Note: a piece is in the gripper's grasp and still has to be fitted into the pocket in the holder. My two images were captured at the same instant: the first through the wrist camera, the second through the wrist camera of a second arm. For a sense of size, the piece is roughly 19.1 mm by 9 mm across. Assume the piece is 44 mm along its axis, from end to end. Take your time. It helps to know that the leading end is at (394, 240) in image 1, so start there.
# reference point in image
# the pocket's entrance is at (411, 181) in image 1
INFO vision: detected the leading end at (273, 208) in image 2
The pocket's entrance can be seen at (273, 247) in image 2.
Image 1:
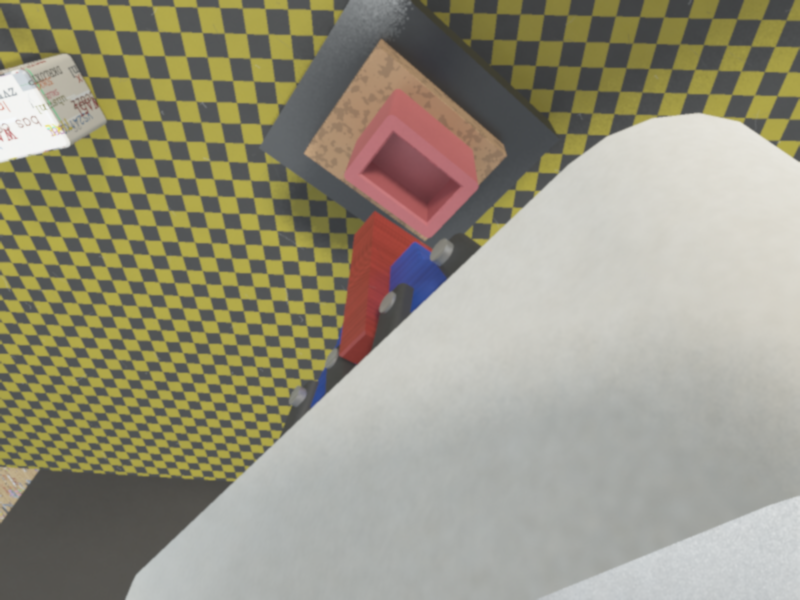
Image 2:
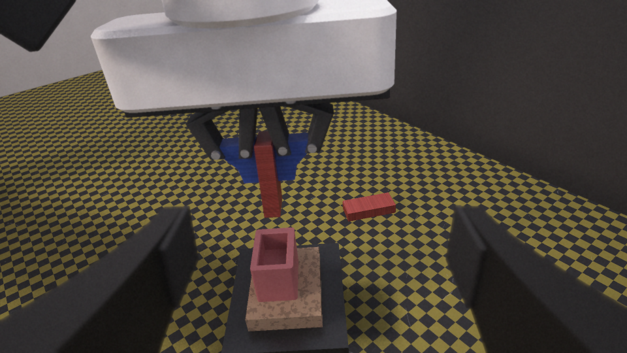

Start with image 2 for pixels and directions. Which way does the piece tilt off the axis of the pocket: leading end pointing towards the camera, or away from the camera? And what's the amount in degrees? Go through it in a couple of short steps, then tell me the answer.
Leading end at (273, 208)
30 mm back along its center line: (267, 162)
If it were straight, that would be at (266, 164)
The difference has a component of 2.3 px away from the camera
At about 1.0 px/mm, that's 2.3 / 1.0 = 2.3 mm
Its back end leans asin(2.3 / 30) = 4° that way, so its leading end points towards the camera
So: Towards, 4 degrees
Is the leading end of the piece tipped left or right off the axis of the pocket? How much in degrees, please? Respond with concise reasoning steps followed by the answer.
Leading end at (273, 208)
30 mm back along its center line: (267, 162)
If it were straight, that would be at (266, 164)
The difference has a component of 1.7 px right
At about 1.88 px/mm, that's 1.7 / 1.88 = 0.9 mm
Its back end leans asin(0.9 / 30) = 2° that way, so its leading end points left
So: Left, 2 degrees
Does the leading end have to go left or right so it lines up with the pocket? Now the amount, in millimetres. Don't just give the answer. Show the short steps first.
Leading end at (273, 208), pocket at (273, 247)
Gap along the axis ≈ 31.7 mm
Pushed straight in, it lands at (280, 248)
Its miss has a component of 6.8 px right
Scale that way ≈ 1.63 px/mm
Offset = 6.8 / 1.63 = 4.2 mm
So: Left, 4.2 mm
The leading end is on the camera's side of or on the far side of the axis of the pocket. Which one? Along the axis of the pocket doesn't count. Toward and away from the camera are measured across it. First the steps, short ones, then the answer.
Image 2: leading end at (273, 208), pocket at (273, 247)
Image 1: leading end at (394, 240), pocket at (411, 181)
Let g be the gap along the axis, d the offset away from image 2's camera, and s the offset to the right in image 2
s ≈ 4.2 mm
In image 2 it looks 21.9 mm out along the axis: 0.72 g + 0.69 d - 0.01 s = 21.9
In image 1 it looks -2.9 mm across the axis (right is positive): 0.92 d - 0.39 s = -2.9
Solving: g = 31.8 mm, d = -1.4 mm
So: Camera's side
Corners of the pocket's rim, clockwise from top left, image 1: (393, 133), (461, 187), (427, 223), (360, 174)
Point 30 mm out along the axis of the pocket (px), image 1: (406, 227)
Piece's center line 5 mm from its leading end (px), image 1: (393, 251)
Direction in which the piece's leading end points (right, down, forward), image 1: [0.00, -0.65, 0.76]
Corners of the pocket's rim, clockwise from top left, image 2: (261, 233), (287, 232), (285, 263), (257, 264)
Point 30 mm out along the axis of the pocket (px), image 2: (266, 210)
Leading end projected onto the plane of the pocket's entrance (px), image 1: (400, 189)
